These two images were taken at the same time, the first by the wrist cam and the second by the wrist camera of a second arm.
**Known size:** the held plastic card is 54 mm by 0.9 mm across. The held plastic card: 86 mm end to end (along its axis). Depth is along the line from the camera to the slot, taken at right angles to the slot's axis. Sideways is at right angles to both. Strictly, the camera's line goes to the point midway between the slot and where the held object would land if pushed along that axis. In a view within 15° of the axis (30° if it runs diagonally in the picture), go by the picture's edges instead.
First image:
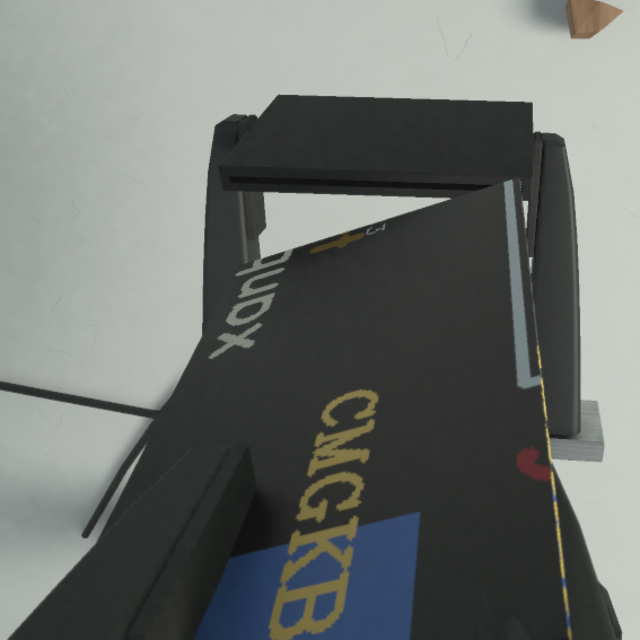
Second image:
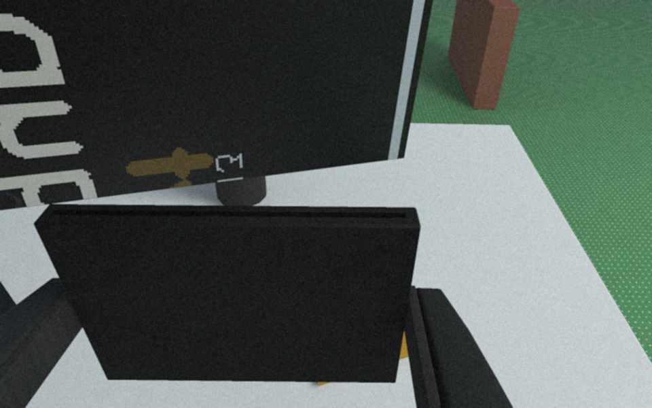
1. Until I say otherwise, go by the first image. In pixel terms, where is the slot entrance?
(375, 184)

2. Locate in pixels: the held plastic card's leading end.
(374, 224)

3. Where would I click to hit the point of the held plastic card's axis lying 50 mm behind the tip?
(329, 415)

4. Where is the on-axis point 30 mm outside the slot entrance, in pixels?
(342, 268)

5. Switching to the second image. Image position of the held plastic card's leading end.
(224, 180)

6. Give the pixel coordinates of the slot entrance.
(229, 213)

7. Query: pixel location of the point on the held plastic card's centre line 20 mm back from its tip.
(212, 28)

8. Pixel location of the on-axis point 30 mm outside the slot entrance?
(197, 6)

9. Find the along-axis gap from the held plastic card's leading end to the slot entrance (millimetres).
8.6 mm

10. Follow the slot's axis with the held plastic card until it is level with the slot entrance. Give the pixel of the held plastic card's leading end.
(232, 229)

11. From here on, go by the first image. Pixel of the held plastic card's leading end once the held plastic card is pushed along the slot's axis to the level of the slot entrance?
(382, 203)

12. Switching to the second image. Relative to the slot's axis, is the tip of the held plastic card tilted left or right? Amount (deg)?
left, 3.1°

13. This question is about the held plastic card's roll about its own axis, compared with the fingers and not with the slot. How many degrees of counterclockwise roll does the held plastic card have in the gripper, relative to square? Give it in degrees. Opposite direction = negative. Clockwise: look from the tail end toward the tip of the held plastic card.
17.5

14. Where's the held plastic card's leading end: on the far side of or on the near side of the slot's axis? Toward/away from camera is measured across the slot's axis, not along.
near side

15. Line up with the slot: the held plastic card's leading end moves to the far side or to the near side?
far side

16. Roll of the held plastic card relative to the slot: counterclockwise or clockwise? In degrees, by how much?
counterclockwise, 19.5°

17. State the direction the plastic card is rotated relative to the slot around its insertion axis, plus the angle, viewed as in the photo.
counterclockwise, 19.5°
